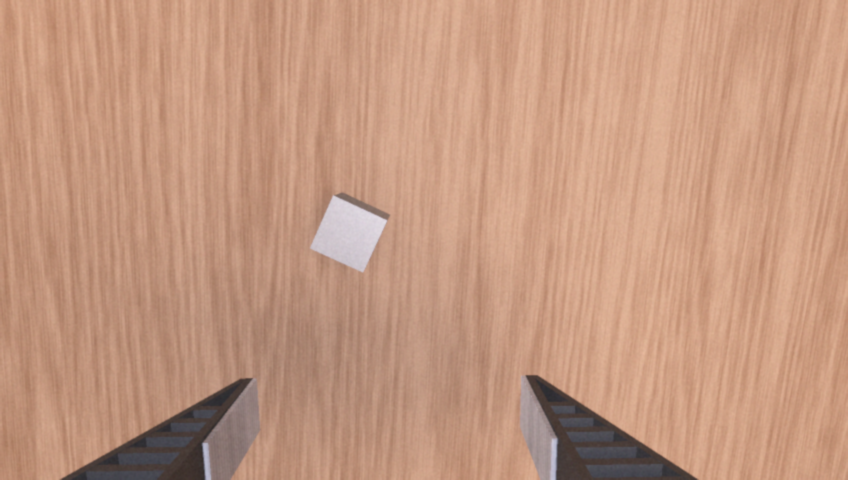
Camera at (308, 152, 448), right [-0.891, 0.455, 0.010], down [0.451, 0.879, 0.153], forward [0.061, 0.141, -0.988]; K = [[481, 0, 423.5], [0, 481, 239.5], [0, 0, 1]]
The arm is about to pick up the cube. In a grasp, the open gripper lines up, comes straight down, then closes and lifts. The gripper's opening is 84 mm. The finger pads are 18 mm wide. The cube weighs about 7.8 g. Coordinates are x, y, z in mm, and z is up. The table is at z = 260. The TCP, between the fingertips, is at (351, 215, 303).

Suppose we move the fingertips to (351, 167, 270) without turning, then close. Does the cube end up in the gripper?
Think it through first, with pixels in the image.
Open fingertips: (222, 255) and (447, 253)
Their height above the table: 10 mm
Way in: clear.
The fingers overlap it by 10 mm from their tips.
Width at the pads: 24 mm
Once gripped, the pads press on it about 10° from head-on.
Weight: about 7.8 g
Center of mass: (352, 230), 7 mm horizontally from the middle of where it's gripped
The pads can hold that.
Answer: Yes.

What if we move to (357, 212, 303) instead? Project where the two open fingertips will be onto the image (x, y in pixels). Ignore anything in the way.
(236, 406) and (498, 402)

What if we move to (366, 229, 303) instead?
(239, 461) and (495, 457)

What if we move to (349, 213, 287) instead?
(276, 375) and (514, 372)

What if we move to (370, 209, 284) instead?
(222, 389) and (455, 386)

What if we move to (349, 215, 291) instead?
(275, 384) and (518, 381)

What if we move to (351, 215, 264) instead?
(290, 357) and (500, 354)
